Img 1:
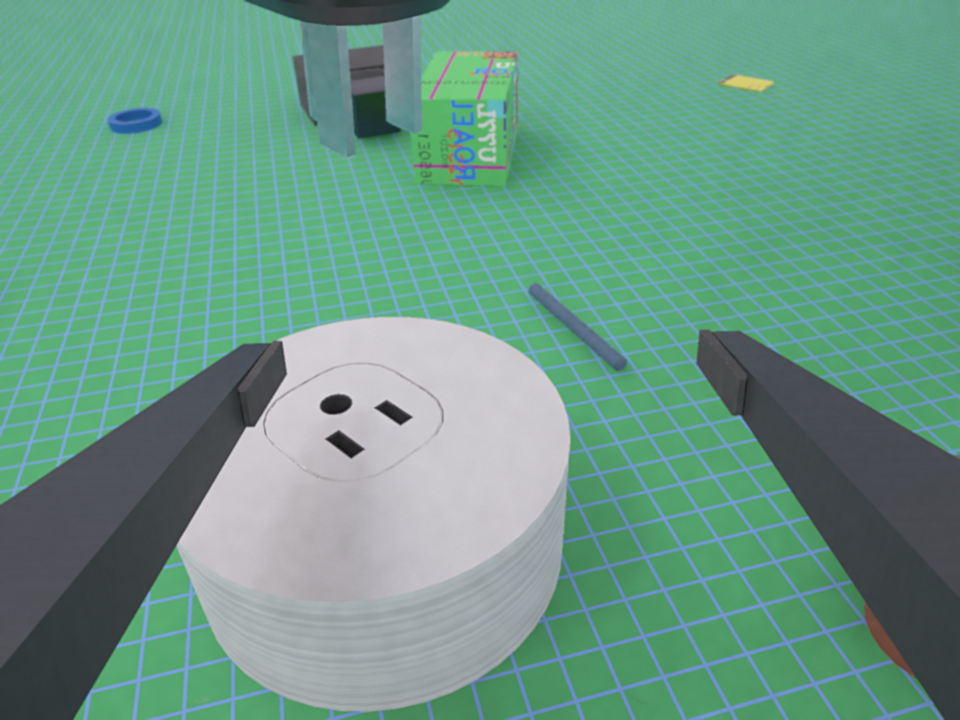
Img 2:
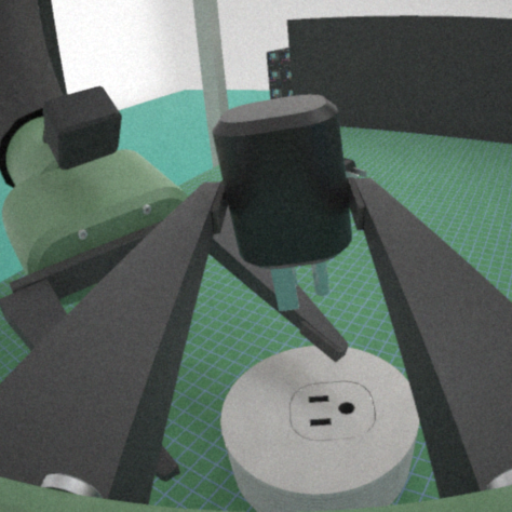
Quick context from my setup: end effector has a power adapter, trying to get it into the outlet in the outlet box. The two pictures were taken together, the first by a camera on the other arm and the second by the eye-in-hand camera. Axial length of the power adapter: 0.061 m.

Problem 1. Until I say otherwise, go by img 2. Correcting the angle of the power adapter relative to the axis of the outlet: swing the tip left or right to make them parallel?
left
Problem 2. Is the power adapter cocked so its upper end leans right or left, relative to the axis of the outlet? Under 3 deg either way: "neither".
left
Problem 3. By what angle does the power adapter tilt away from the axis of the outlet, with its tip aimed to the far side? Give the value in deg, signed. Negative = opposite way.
0
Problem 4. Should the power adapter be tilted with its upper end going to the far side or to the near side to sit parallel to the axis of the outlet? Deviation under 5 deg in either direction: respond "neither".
neither
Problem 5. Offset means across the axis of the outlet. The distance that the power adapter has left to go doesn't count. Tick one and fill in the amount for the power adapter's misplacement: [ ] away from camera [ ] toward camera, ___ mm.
Toward camera, 2.8 mm
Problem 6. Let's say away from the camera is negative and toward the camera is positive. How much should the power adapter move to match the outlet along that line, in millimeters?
-2.8 mm
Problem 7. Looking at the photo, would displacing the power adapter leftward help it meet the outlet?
No
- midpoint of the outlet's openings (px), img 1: [353, 416]
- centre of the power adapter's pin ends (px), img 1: [350, 128]
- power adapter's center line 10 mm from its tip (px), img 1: [344, 60]
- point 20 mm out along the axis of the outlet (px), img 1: [340, 337]
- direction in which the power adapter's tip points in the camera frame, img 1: [-0.04, 0.77, 0.64]
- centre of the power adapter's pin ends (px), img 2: [304, 295]
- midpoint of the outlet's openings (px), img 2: [332, 409]
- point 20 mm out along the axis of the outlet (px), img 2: [331, 376]
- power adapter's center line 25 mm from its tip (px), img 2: [293, 227]
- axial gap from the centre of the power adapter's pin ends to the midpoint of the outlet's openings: 60.9 mm
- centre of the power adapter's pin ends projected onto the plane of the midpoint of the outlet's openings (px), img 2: [312, 415]
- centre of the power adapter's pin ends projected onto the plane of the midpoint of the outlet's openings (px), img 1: [389, 428]
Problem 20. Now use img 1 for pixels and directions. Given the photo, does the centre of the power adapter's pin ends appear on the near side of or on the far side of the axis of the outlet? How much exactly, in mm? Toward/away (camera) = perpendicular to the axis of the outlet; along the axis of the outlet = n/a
5.4 mm to the near side
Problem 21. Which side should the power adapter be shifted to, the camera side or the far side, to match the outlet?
The far side, 5.4 mm.
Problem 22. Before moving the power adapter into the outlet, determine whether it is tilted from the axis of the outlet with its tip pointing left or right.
left
